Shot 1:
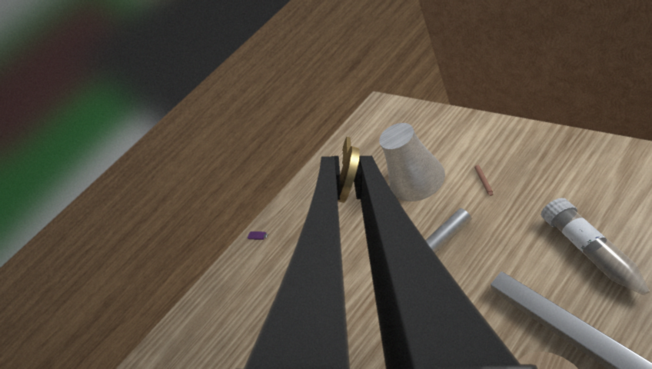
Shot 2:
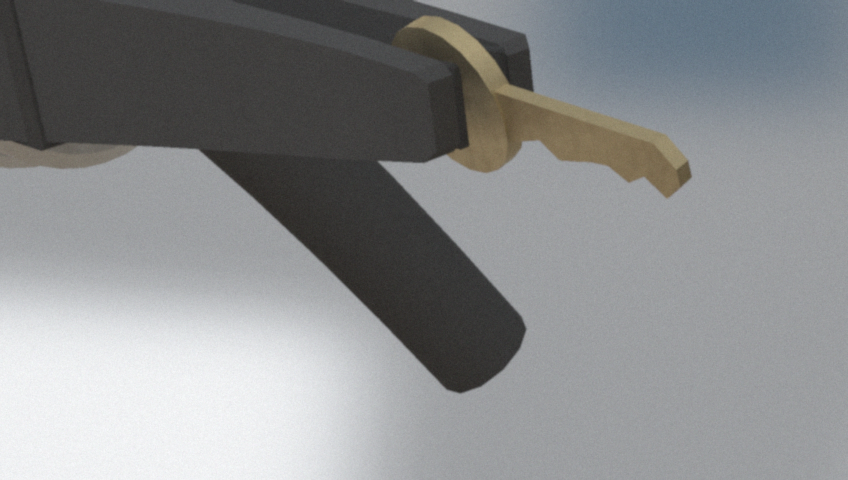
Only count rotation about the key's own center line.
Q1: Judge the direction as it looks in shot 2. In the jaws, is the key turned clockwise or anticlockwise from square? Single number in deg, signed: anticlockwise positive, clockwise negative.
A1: 17
